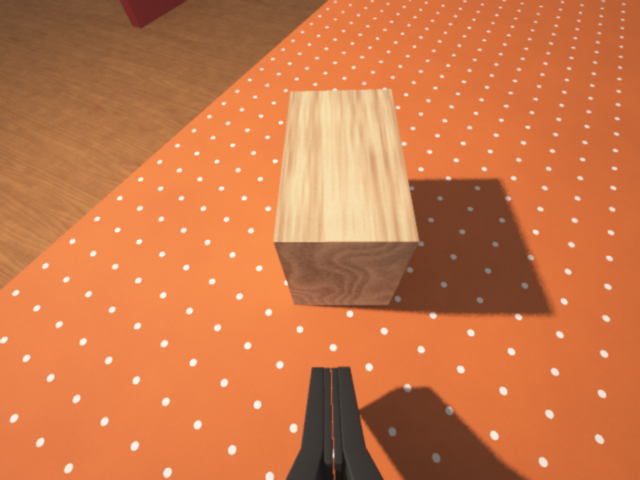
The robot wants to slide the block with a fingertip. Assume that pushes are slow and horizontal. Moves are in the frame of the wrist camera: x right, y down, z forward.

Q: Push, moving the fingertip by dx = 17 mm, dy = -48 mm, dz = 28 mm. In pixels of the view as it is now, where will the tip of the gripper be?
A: (364, 255)

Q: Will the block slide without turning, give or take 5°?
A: No
